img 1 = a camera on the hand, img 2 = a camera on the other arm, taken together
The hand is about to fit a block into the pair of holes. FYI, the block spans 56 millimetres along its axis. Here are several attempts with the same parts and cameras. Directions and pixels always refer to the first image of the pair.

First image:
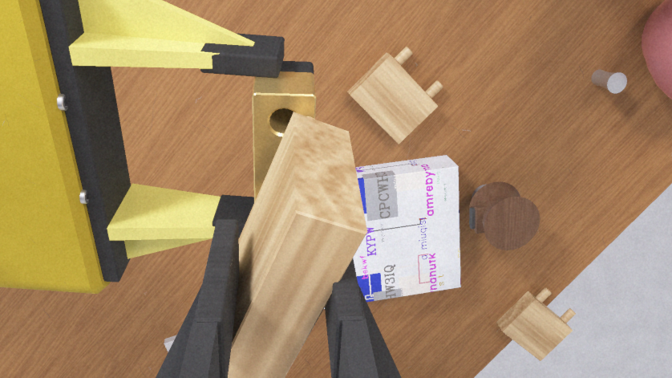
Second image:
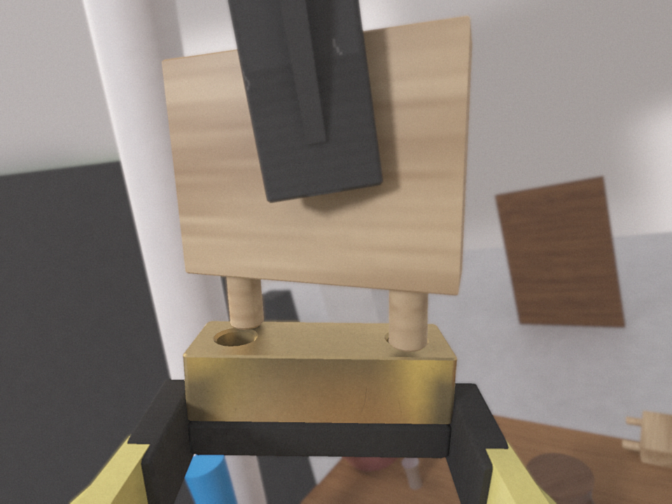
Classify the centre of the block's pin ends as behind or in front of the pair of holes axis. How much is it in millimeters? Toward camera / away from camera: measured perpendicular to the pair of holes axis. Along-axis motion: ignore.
0 mm
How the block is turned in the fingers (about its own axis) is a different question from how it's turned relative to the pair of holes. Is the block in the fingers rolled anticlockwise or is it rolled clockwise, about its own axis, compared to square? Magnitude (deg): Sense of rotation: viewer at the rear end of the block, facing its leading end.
clockwise, 19.9°
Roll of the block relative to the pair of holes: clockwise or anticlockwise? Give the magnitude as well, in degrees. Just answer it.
clockwise, 19.9°
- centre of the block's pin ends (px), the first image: (283, 178)
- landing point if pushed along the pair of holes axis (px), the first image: (283, 176)

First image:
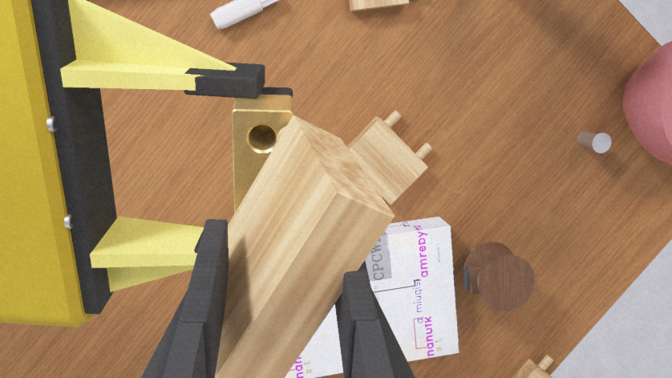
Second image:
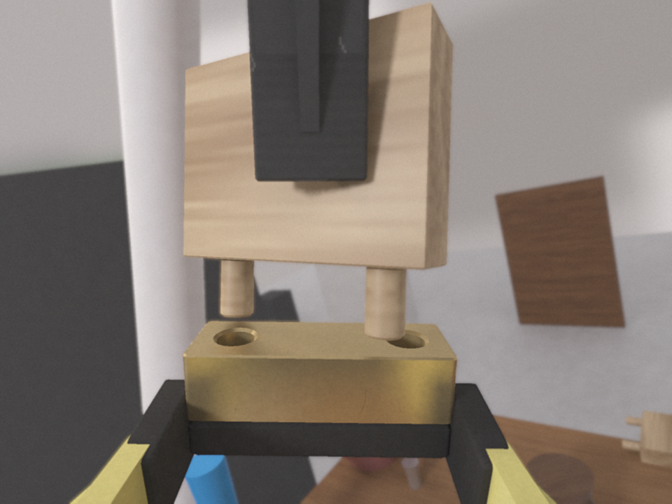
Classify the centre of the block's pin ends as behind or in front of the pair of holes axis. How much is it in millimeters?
in front, 4 mm
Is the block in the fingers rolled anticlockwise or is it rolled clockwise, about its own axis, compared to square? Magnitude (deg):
clockwise, 29.3°
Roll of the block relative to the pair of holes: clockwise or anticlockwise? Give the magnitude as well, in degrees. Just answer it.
clockwise, 29.2°
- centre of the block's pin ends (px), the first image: (258, 188)
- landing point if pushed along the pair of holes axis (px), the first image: (259, 183)

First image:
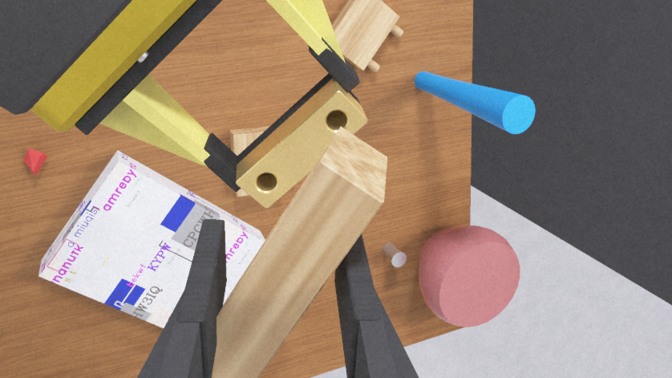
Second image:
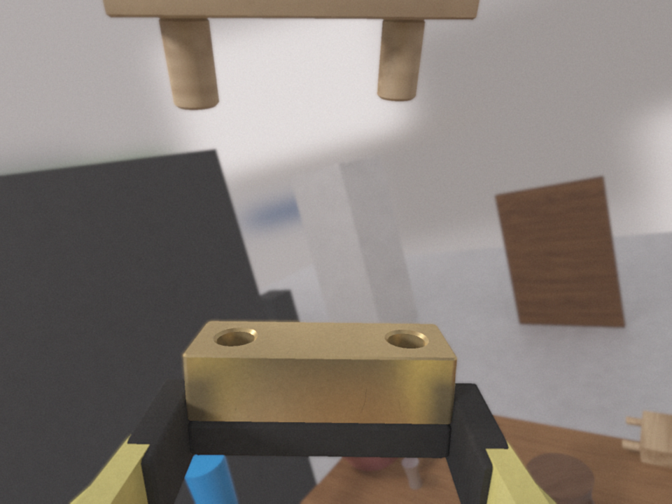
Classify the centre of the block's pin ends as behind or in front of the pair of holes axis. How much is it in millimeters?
in front, 4 mm
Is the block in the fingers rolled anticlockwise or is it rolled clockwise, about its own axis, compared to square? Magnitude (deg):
clockwise, 30.9°
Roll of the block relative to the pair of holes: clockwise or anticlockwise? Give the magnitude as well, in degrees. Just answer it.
anticlockwise, 15.2°
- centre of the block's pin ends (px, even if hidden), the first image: (316, 207)
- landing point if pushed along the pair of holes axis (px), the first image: (303, 141)

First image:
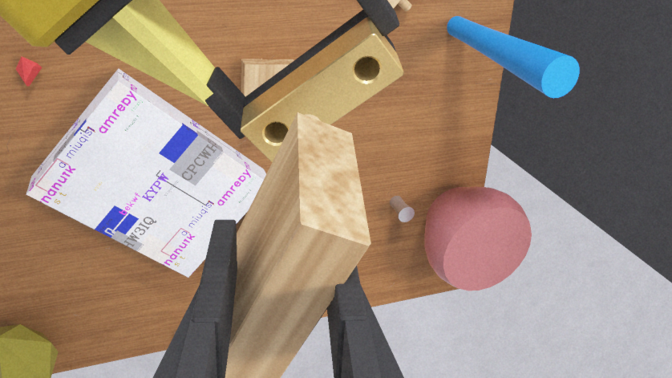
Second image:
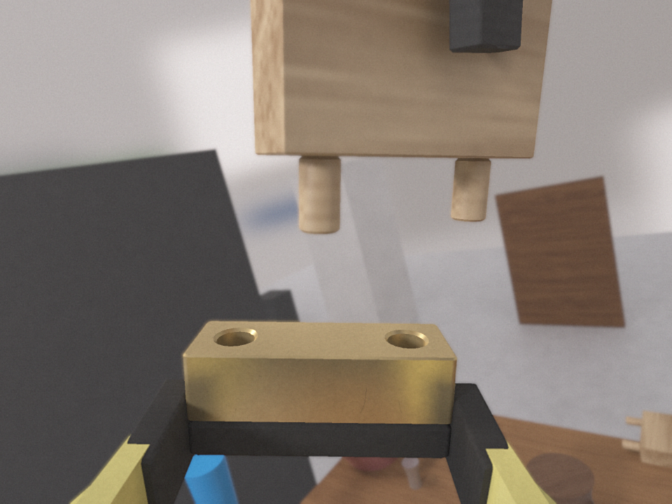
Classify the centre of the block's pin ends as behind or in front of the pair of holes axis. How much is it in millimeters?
behind, 10 mm
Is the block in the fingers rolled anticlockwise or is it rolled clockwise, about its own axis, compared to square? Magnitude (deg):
clockwise, 22.2°
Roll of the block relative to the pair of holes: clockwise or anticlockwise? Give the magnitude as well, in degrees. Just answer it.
anticlockwise, 27.4°
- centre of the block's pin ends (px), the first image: (282, 174)
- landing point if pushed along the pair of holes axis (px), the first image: (282, 131)

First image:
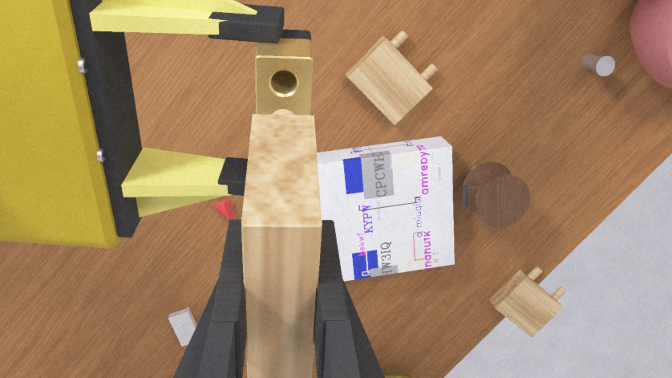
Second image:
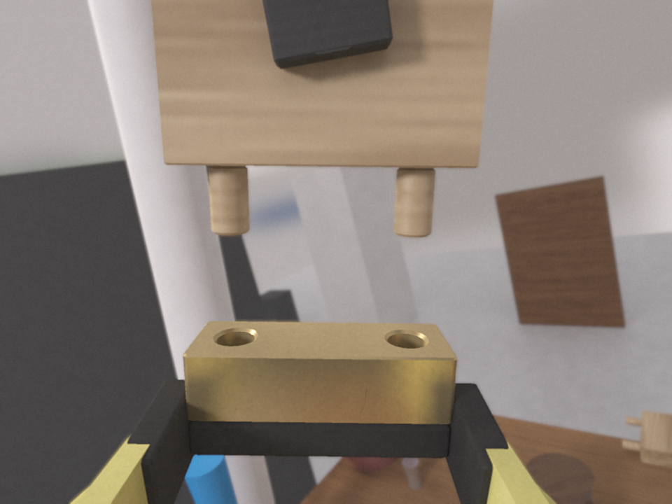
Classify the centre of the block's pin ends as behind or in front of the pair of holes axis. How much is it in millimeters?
0 mm
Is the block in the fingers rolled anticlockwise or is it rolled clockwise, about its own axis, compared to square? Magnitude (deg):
0.0°
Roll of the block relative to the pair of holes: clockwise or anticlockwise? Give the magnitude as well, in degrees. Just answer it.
0.0°
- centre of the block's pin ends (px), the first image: (282, 174)
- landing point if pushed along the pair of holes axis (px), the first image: (283, 134)

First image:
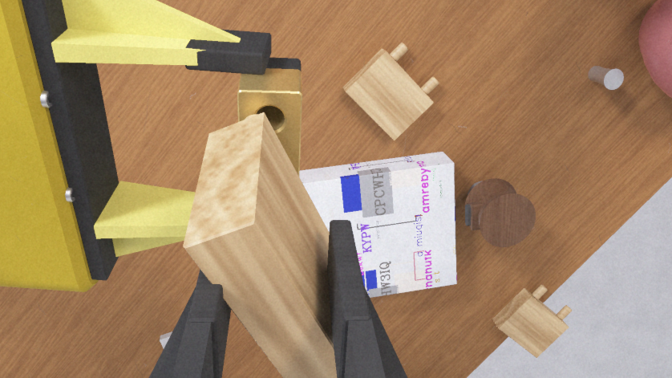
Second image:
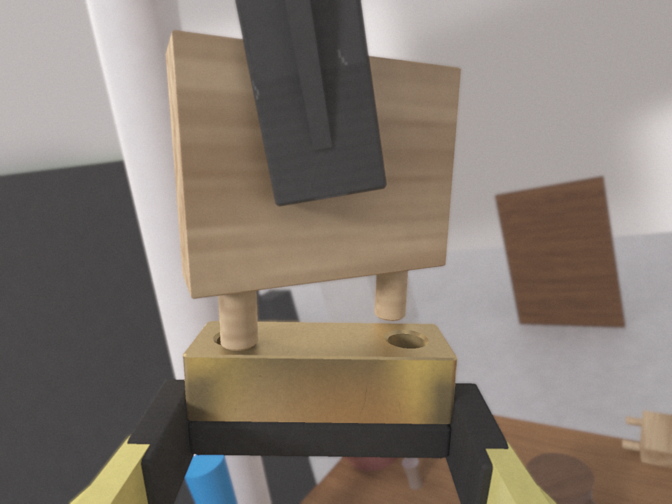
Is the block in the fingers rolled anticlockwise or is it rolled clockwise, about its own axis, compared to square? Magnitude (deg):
anticlockwise, 25.4°
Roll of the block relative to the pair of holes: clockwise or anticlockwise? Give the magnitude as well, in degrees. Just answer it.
anticlockwise, 25.4°
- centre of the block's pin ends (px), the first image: (284, 174)
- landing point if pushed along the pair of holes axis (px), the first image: (284, 174)
